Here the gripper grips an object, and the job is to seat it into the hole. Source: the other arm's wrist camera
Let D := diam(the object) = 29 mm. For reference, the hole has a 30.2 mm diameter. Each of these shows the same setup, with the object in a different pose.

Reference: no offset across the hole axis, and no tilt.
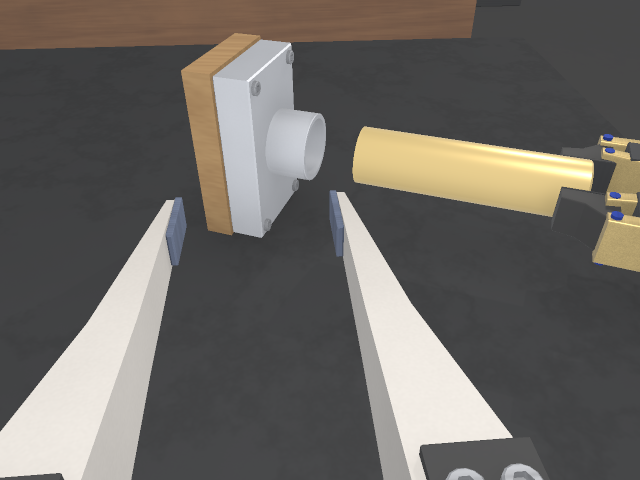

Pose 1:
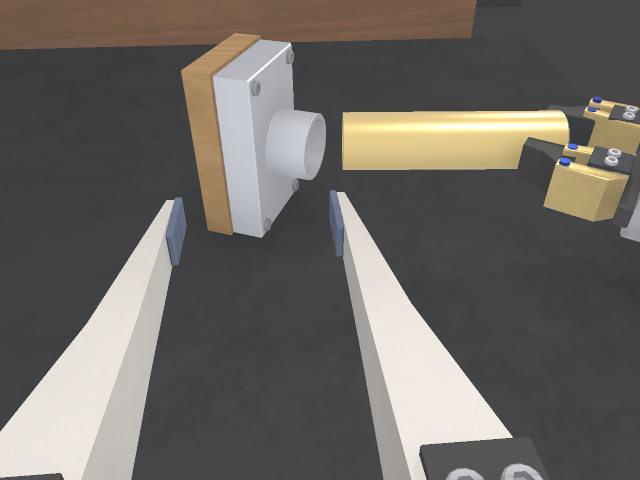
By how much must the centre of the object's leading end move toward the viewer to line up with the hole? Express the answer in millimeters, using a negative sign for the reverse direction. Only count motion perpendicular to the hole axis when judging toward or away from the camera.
-7.0

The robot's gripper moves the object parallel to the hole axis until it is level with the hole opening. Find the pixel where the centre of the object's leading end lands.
(313, 136)

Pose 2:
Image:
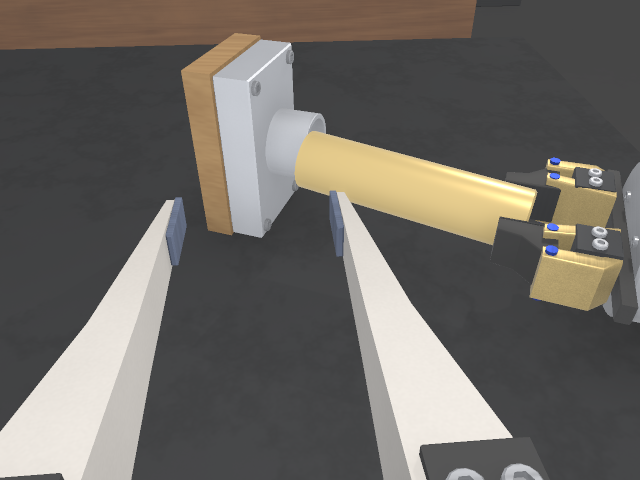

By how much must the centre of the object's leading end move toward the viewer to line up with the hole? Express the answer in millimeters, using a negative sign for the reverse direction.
-15.5

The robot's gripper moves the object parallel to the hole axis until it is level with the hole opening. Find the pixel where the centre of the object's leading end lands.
(304, 158)

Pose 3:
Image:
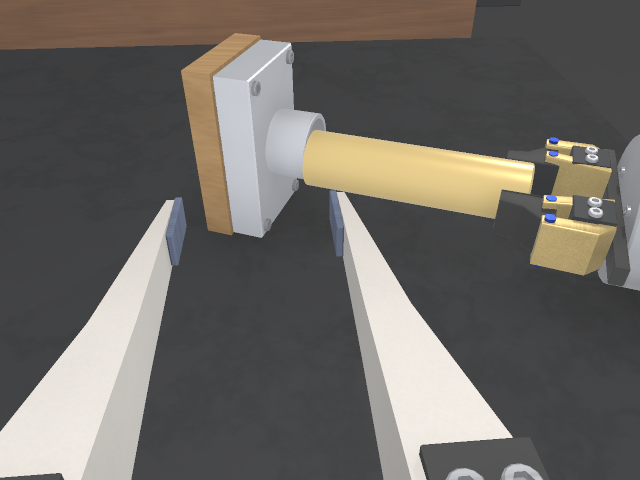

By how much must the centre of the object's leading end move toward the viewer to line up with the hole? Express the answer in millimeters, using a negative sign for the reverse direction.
-3.2

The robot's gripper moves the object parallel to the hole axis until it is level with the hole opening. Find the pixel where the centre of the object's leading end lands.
(312, 157)

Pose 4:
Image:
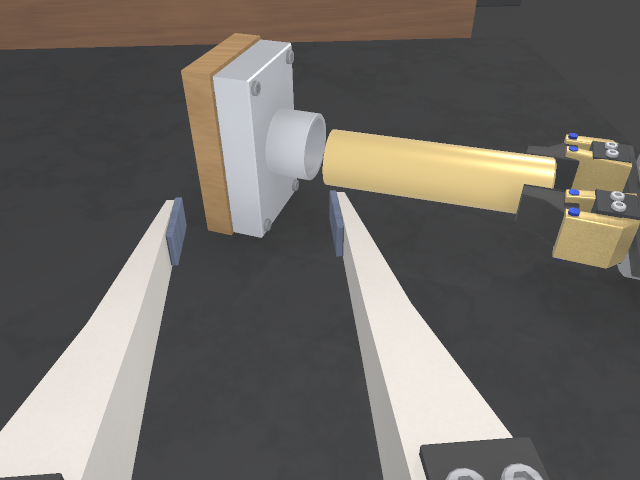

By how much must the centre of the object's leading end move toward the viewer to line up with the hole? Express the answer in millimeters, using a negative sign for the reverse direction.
-1.6

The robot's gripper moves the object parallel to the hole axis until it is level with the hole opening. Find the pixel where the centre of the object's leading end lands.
(313, 154)

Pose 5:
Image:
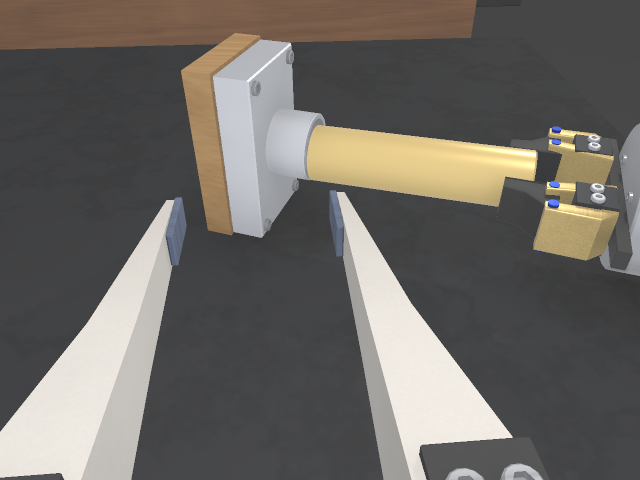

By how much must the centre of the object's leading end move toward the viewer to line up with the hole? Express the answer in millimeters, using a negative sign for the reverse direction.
-0.6

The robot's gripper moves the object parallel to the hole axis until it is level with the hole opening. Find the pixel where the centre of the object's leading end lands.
(314, 152)
